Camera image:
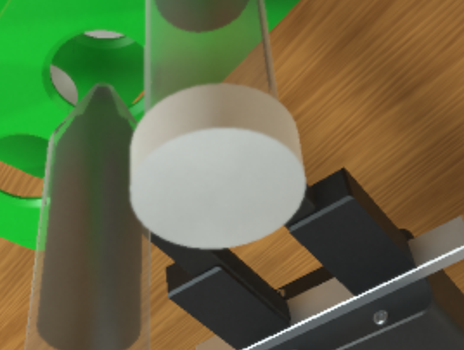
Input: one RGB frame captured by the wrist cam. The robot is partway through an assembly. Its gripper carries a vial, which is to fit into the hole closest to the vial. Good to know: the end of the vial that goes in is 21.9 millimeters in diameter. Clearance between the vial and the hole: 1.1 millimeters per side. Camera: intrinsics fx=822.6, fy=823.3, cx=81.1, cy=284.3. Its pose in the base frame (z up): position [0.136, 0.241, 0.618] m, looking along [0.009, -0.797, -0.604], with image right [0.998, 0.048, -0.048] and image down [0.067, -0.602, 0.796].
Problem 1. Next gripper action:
It's lined up and straight, so slide it straight in.
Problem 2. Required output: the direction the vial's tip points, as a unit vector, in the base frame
[0.01, -0.01, -1.00]
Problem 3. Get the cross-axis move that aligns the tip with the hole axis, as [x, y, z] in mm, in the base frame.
[-0.5, -0.2, 0.0]
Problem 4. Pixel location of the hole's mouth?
(101, 77)
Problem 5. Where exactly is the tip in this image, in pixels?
(103, 92)
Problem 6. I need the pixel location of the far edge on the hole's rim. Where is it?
(99, 117)
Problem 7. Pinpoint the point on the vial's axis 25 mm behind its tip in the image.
(98, 169)
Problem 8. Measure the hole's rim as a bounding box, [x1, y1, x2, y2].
[50, 33, 153, 117]
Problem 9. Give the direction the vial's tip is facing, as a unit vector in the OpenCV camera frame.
[0.06, -0.79, 0.61]
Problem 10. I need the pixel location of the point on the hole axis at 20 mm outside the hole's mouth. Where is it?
(98, 137)
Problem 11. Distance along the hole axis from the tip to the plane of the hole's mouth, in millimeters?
5.4 mm
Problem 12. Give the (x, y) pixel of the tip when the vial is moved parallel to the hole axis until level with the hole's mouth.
(103, 76)
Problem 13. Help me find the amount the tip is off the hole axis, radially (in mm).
0.6
